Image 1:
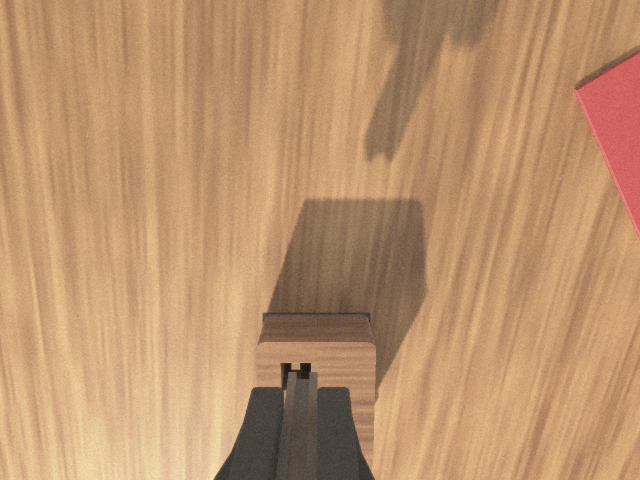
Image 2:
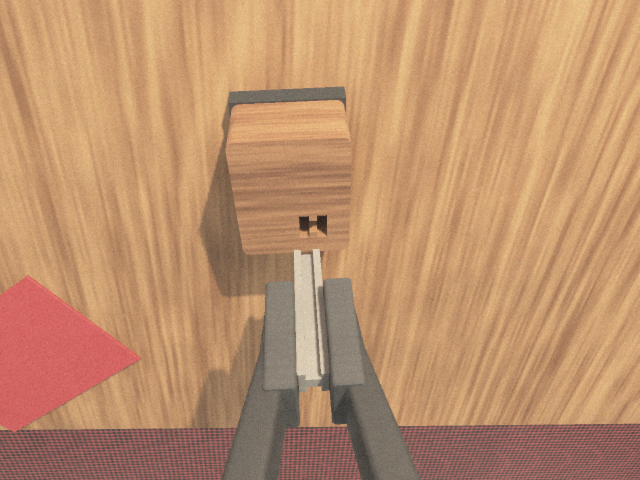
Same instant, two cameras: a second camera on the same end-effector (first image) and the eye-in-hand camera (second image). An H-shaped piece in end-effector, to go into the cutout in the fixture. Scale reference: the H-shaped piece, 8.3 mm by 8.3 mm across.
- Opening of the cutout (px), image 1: (296, 376)
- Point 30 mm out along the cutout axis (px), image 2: (318, 293)
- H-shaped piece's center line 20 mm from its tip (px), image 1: (300, 426)
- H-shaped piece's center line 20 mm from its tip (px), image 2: (309, 304)

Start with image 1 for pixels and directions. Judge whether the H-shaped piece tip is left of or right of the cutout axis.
Right
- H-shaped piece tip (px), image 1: (303, 384)

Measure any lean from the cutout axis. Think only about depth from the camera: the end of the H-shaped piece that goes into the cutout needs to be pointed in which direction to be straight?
Away from the camera

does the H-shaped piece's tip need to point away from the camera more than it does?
yes
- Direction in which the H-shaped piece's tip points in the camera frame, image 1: [0.00, -0.24, 0.97]
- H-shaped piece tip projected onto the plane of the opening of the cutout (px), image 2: (305, 235)
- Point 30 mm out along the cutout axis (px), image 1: (290, 434)

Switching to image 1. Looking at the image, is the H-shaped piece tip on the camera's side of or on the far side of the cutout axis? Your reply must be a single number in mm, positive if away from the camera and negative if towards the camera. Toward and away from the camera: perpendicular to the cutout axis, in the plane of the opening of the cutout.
-4

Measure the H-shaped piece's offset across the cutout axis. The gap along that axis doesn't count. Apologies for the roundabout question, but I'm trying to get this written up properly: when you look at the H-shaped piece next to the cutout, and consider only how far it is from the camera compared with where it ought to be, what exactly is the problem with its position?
It's too close to the camera
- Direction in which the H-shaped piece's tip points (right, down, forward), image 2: [-0.06, -0.66, 0.75]

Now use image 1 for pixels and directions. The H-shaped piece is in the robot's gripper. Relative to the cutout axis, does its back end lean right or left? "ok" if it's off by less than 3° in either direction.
ok

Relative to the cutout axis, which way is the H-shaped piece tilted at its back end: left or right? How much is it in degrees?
0°

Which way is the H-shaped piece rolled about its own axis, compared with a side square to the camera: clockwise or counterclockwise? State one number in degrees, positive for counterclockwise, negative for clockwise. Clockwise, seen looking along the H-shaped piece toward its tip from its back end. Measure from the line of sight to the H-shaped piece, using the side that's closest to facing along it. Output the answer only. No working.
4
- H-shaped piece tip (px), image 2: (307, 258)
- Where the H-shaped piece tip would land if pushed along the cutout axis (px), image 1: (304, 366)
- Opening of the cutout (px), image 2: (313, 226)

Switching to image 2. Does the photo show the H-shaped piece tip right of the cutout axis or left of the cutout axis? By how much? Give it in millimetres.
3 mm left

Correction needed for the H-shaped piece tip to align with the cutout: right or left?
Right

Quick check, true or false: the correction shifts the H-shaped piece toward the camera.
True

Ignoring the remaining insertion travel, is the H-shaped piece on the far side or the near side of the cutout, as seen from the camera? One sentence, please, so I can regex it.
It is on the far side.
